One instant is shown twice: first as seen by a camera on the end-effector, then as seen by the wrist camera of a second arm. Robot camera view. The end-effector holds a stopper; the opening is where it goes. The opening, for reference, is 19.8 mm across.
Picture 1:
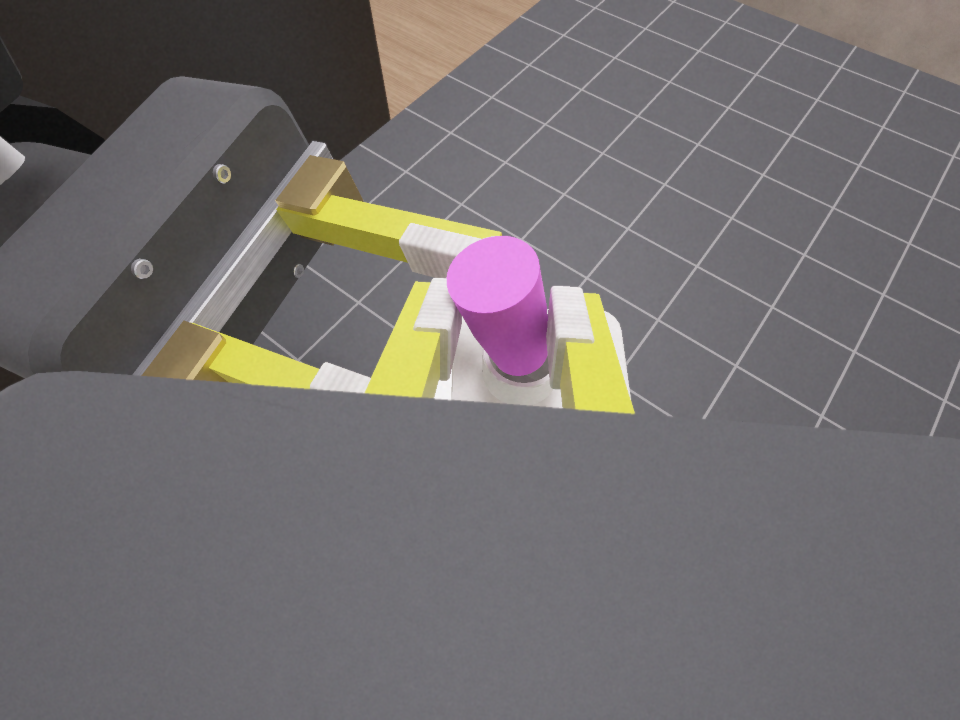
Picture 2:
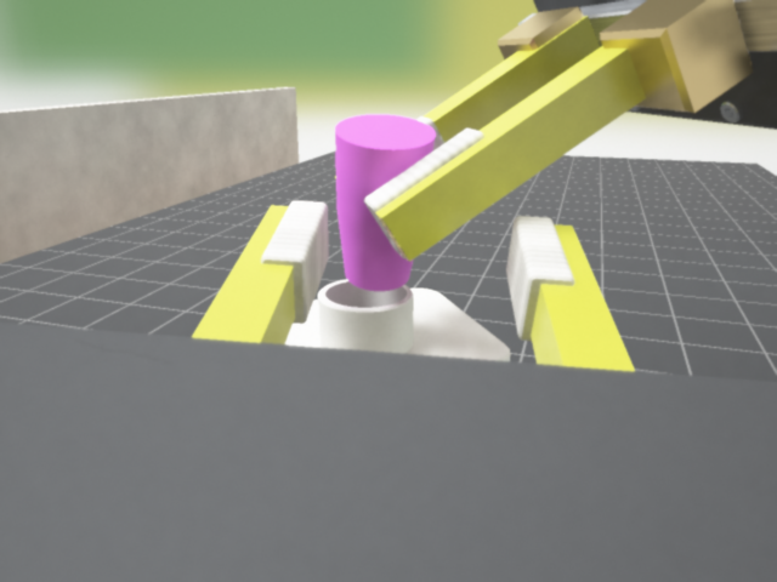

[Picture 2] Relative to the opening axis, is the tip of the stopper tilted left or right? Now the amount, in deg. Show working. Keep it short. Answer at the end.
Tip at (377,273)
30 mm back along its center line: (384,152)
If it were straight, that would be at (376,144)
The difference has a component of 6.8 px right
At about 4.65 px/mm, that's 6.8 / 4.65 = 1.5 mm
Its upper end leans asin(1.5 / 30) = 3° that way, so its tip points left
Answer: 3° left
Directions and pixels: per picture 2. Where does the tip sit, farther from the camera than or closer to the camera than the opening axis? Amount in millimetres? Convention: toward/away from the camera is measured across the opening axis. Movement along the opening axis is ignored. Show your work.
Picture 2: tip at (377,273), opening at (366,292)
Picture 1: tip at (520,350), opening at (523,351)
Let g be the gap along the axis, d the offset away from picture 2's camera, and s the offset to the right in picture 2
s ≈ 2.7 mm
In picture 2 it looks 4.5 mm out along the axis: 0.94 g + 0.34 d = 4.5
In picture 1 it looks -0.7 mm across the axis (right is positive): 0.99 d - 0.16 s = -0.7
Solving: g = 4.9 mm, d = -0.3 mm
Answer: 0.3 mm closer
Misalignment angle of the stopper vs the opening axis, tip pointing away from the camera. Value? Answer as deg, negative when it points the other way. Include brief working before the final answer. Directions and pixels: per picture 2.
If it were straight, the stopper would be seen about 72° from end-on
It's seen about 58° from end-on
Its upper end leans 72 - 58 = 14° closer to the camera, so its tip points farther from the camera
Answer: 14
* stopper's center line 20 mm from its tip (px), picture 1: (505,310)
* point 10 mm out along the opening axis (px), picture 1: (525,333)
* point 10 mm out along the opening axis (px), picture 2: (365,252)
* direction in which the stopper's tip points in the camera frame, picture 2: [-0.06, 0.82, 0.57]
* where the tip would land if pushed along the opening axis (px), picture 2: (377,293)
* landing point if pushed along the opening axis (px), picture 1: (519,359)
